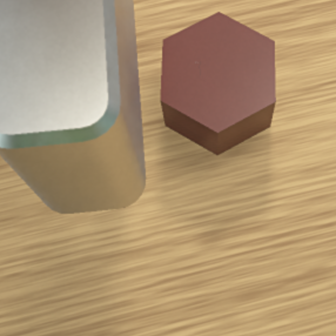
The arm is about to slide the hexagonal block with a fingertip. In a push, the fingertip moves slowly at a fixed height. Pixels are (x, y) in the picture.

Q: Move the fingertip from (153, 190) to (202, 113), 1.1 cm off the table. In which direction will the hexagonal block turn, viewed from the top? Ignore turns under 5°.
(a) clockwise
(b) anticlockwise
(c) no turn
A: c
